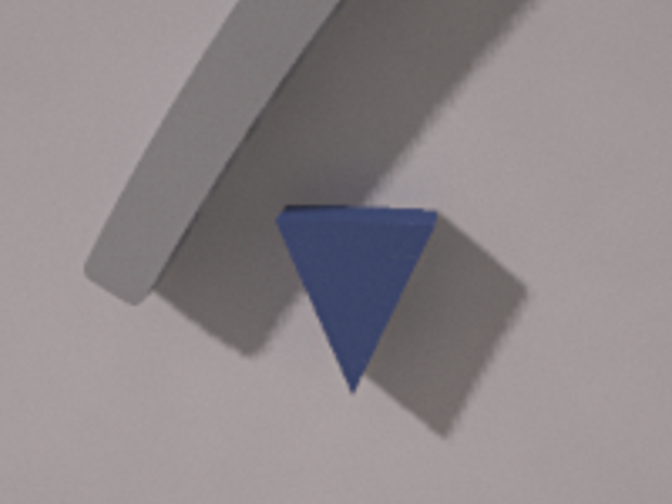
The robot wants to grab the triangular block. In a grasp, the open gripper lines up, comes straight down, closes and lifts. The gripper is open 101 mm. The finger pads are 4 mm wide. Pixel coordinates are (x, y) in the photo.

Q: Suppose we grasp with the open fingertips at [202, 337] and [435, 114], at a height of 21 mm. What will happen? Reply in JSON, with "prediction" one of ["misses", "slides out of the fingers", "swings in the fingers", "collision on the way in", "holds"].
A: {"prediction": "misses"}
